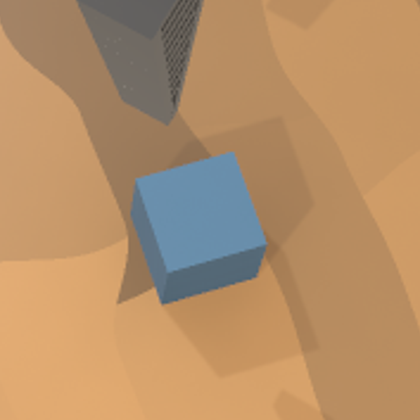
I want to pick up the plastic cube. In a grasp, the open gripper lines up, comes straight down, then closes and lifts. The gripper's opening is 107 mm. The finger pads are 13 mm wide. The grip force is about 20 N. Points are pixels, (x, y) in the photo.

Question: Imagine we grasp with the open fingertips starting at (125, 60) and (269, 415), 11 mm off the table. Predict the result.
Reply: It's held firmly, and lifts cleanly.
